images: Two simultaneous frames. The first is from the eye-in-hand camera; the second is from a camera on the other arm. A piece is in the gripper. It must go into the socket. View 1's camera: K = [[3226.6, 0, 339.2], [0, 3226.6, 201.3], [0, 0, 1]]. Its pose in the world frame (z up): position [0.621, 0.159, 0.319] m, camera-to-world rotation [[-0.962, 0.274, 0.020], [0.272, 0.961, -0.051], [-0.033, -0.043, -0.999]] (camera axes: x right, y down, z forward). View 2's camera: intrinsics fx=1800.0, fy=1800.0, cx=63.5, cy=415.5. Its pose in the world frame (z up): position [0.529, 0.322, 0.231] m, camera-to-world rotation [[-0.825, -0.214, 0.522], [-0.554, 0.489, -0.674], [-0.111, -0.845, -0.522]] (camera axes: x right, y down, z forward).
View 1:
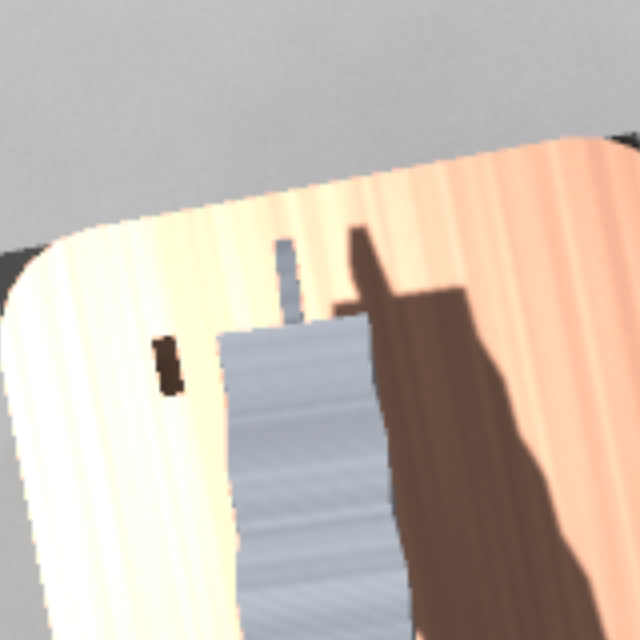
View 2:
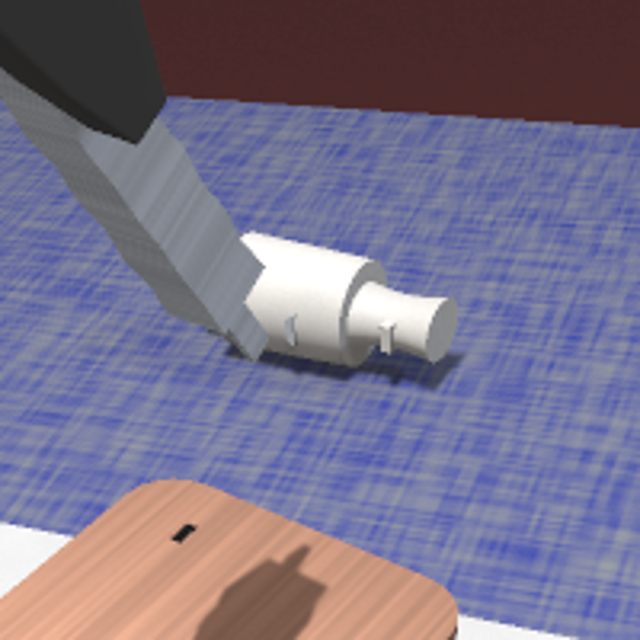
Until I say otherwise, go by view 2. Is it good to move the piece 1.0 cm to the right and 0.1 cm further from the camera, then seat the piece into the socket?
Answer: Not yet. That move goes the wrong way. Tilt the piece's rear end 21.7° to the right and 26.4° further from the camera, pivoting on its tip. Turn it 2.7° anticlockwise, as seen from its rear end. Shift the piece 1.0 cm to the left and 0.1 cm further from the camera. Then slide it straight in.
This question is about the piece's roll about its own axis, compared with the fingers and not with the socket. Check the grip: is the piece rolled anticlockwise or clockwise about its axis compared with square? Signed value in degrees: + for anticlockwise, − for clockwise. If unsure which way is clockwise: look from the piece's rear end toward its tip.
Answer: +2.1
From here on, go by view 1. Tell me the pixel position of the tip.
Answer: (286, 263)
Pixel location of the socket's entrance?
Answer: (168, 366)
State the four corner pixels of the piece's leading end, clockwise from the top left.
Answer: (273, 238), (293, 235), (300, 287), (280, 289)
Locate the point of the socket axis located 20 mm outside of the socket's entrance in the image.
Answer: (167, 363)
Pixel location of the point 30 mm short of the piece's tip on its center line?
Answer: (319, 548)
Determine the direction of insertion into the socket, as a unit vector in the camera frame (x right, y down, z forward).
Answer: [-0.05, 0.06, 1.00]
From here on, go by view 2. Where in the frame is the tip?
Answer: (258, 348)
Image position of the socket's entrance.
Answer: (183, 533)
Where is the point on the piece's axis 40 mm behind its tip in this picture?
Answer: (129, 173)
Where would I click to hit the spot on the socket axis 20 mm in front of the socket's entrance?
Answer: (182, 412)
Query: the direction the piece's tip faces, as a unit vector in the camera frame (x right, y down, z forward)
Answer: [0.44, 0.45, 0.78]
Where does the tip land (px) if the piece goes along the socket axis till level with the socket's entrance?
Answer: (255, 538)
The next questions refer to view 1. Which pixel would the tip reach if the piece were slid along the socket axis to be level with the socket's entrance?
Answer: (272, 280)
